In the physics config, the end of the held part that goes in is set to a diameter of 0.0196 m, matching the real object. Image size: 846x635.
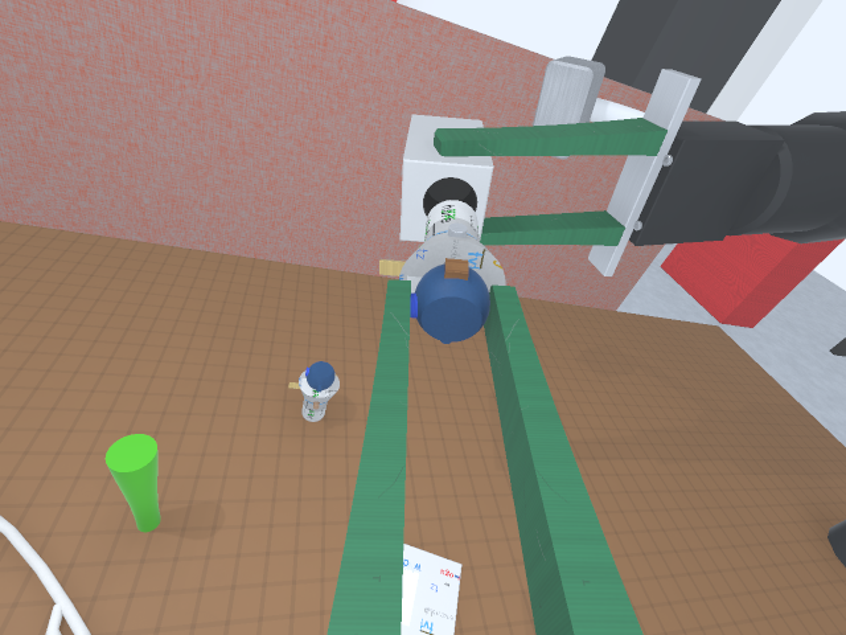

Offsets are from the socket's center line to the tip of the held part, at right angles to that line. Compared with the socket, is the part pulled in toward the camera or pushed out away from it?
Pulled in
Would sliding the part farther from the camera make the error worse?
No
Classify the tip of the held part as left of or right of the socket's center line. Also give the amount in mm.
Right, 0.5 mm
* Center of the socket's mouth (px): (450,204)
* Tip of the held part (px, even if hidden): (451,222)
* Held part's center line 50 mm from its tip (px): (451,305)
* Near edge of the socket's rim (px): (449,178)
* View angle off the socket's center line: 26°
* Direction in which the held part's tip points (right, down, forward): [0.06, -0.65, 0.76]
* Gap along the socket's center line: 21.7 mm
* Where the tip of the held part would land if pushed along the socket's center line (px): (451,198)
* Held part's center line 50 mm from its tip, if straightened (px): (455,305)
